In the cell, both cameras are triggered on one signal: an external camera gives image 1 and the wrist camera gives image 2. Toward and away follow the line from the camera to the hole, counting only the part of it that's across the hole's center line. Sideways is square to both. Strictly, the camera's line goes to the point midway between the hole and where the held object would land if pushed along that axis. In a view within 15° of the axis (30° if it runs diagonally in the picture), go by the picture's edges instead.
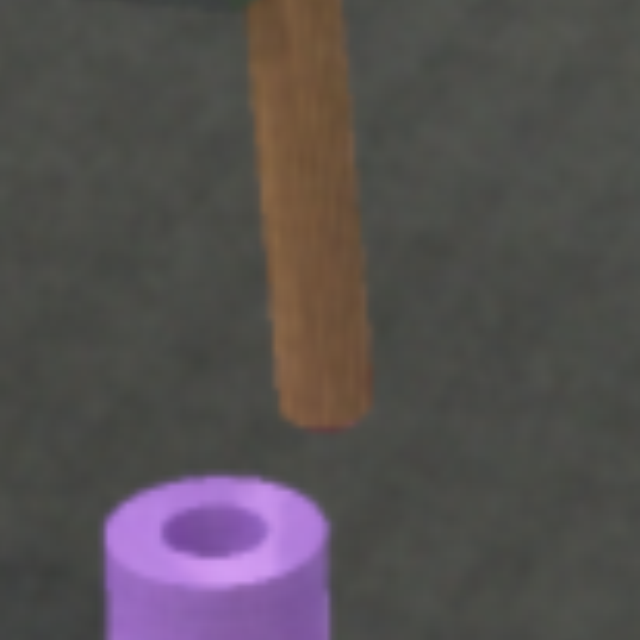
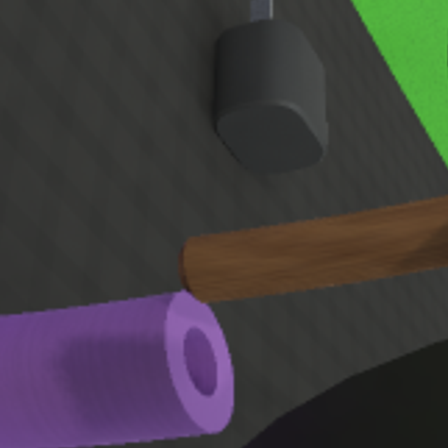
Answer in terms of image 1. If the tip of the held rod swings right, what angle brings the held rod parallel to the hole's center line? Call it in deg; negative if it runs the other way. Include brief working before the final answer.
Tip at (328, 417)
30 mm back along its center line: (302, 117)
If it were straight, that would be at (318, 109)
The difference has a component of 15.8 px left
At about 11.46 px/mm, that's 15.8 / 11.46 = 1.4 mm
Its tail end leans asin(1.4 / 30) = 3° that way, so its tip points right
=> -3
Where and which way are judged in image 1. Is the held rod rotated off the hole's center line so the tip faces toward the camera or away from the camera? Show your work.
Tip at (328, 417)
30 mm back along its center line: (302, 117)
If it were straight, that would be at (318, 109)
The difference has a component of 6.3 px toward the camera
At about 4.85 px/mm, that's 6.3 / 4.85 = 1.3 mm
Its tail end leans asin(1.3 / 30) = 2° that way, so its tip points away from the camera
=> Away
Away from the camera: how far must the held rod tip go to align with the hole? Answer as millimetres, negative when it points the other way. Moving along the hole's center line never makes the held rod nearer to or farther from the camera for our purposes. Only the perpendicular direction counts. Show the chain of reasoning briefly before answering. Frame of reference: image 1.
Image 1: tip at (328, 417), hole at (215, 531)
Image 2: tip at (186, 271), hole at (201, 361)
Let g be the gap along the axis, d the offset away from image 1's camera, and s the offset to the right in image 1
s ≈ 10.4 mm
In image 1 it looks 9.7 mm out along the axis: 0.88 g + 0.48 d - 0.01 s = 9.7
In image 2 it looks 0.6 mm out along the axis: 0.91 g - 0.4 d + 0.04 s = 0.6
Solving: g = 5.1 mm, d = 11.1 mm
=> -11.1
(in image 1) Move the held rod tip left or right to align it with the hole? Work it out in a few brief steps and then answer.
Tip at (328, 417), hole at (215, 531)
Gap along the axis ≈ 5.1 mm
Pushed straight in, it lands at (329, 467)
Its miss has a component of 116.9 px right
Scale that way ≈ 11.24 px/mm
Offset = 116.9 / 11.24 = 10.4 mm
=> Left
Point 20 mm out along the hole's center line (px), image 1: (206, 326)
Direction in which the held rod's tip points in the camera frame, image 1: [0.10, 0.90, 0.43]
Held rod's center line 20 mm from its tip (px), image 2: (344, 249)
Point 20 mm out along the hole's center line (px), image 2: (347, 336)
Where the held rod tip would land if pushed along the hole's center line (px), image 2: (150, 277)
